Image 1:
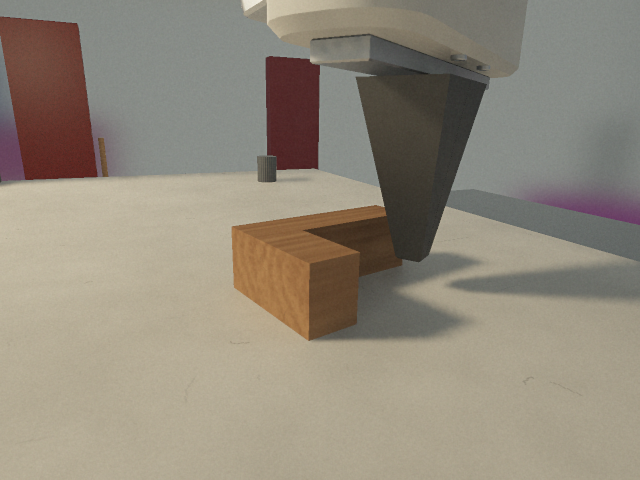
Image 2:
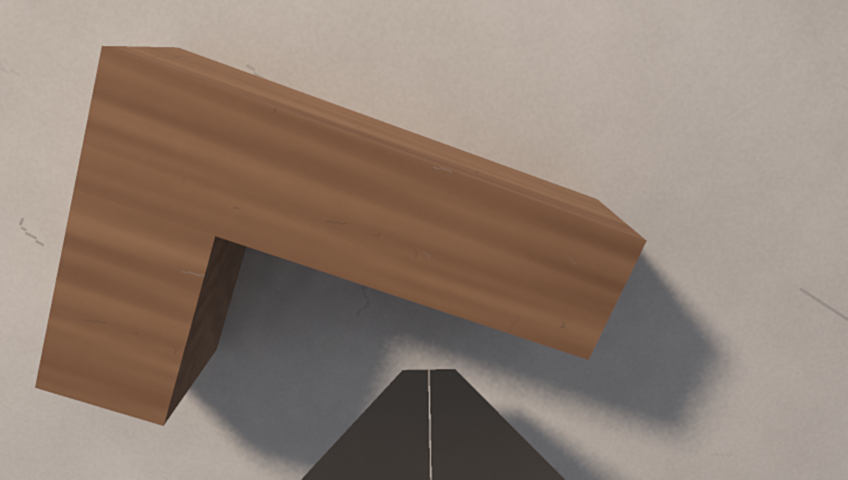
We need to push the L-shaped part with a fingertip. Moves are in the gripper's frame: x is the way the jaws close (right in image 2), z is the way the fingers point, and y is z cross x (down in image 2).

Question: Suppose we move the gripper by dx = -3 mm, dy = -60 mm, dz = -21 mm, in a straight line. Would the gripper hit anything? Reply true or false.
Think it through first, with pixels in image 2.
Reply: Path of the gripper's tip: (429, 393) to (396, 44)
Height above the table: 13 mm to 34 mm
After 15 mm, a finger hits the L-shaped part at (468, 319).
Answer: true

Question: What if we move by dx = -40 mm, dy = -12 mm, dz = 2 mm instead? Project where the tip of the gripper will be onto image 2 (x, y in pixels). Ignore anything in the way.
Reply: (204, 332)
